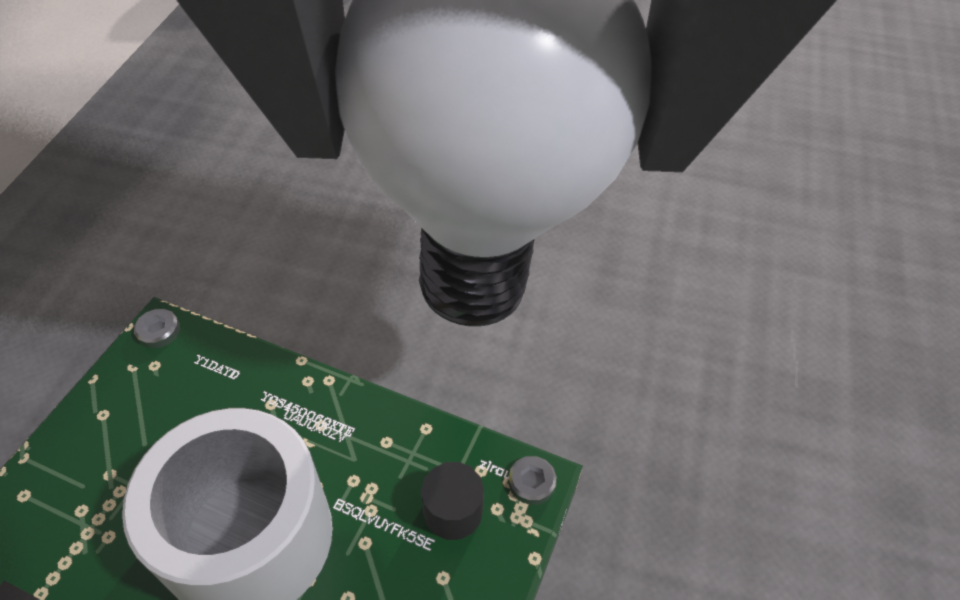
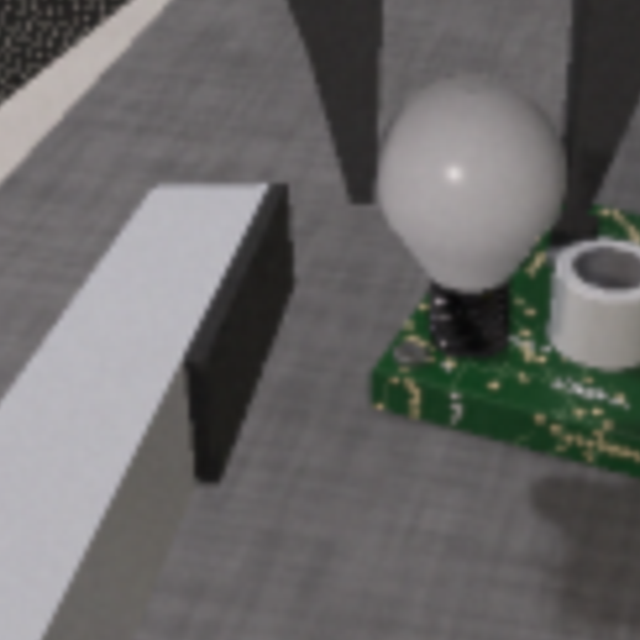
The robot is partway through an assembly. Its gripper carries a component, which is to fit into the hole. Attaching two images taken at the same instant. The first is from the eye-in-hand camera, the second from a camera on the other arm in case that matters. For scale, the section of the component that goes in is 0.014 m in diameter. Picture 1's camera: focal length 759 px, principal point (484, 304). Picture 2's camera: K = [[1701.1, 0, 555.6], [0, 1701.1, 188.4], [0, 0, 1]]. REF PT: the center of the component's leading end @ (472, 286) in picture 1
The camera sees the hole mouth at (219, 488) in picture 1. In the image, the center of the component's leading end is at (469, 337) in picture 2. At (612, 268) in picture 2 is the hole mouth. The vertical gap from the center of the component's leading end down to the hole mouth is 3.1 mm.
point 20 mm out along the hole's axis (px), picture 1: (162, 397)
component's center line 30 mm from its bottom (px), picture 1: (491, 97)
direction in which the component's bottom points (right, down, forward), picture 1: [-0.08, 0.60, 0.79]
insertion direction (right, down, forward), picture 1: [-0.02, 0.61, 0.80]
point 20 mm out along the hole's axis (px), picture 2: (623, 173)
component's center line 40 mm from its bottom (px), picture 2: (471, 125)
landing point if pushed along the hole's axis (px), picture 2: (468, 353)
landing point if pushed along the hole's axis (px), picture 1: (472, 300)

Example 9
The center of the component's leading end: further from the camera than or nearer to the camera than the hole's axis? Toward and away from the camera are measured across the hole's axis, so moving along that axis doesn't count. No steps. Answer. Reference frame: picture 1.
further

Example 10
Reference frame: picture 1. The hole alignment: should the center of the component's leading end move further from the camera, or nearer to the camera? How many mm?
nearer, 18.2 mm

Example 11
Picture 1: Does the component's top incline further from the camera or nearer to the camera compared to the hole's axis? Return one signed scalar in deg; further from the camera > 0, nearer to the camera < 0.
-0.9

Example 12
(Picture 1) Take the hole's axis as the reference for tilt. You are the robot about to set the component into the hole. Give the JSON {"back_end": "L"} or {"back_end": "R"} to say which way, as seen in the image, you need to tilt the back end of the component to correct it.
{"back_end": "L"}

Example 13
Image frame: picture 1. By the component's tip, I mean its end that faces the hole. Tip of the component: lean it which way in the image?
Right

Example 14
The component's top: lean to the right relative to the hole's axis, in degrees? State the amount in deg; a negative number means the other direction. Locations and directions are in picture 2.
-3.1

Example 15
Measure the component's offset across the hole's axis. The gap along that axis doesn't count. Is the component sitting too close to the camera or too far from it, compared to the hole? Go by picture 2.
Too close

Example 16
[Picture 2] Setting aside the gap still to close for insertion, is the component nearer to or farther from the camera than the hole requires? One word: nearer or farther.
nearer
